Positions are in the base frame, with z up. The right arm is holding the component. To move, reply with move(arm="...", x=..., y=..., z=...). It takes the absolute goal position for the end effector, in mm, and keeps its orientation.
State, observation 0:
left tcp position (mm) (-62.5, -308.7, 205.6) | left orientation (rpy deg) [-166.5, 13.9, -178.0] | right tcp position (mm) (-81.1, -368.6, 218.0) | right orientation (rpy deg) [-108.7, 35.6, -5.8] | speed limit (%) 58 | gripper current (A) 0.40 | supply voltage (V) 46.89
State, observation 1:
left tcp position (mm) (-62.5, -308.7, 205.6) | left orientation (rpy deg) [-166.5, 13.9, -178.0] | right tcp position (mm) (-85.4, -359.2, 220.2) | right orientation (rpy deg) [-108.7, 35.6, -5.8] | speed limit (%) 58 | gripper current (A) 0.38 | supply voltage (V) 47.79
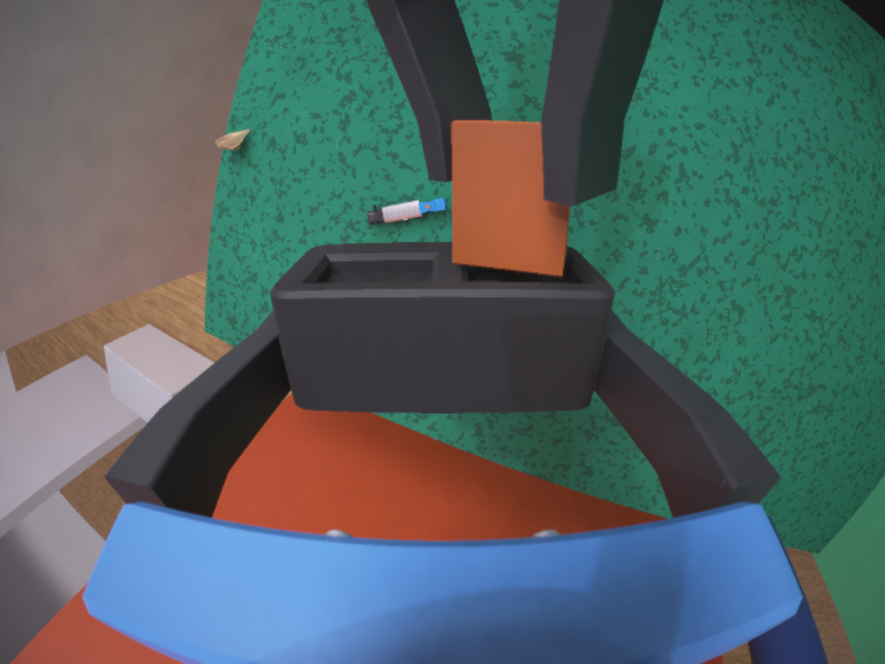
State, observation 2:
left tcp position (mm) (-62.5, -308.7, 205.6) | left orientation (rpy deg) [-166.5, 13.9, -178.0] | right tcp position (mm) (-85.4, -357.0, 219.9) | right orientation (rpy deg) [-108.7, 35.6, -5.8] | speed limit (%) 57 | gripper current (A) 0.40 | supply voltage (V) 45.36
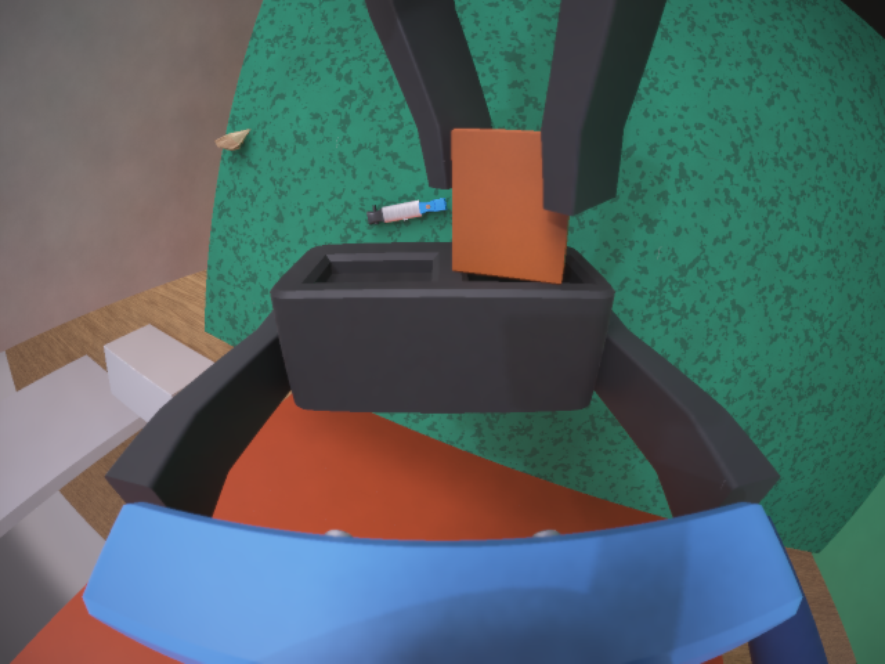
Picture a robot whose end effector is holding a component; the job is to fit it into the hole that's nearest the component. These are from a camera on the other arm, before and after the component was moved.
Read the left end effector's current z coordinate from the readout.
205.6 mm
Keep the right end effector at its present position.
move(arm="right", x=-85.4, y=-357.0, z=219.9)
